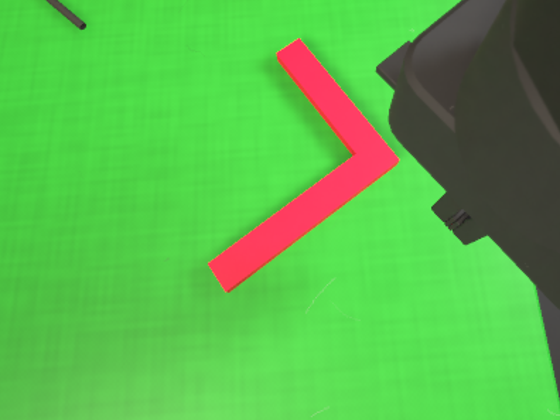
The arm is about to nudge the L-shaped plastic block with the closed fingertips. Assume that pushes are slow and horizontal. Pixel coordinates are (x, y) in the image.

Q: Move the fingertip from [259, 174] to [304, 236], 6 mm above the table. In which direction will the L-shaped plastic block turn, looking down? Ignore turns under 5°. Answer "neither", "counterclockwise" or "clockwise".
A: counterclockwise
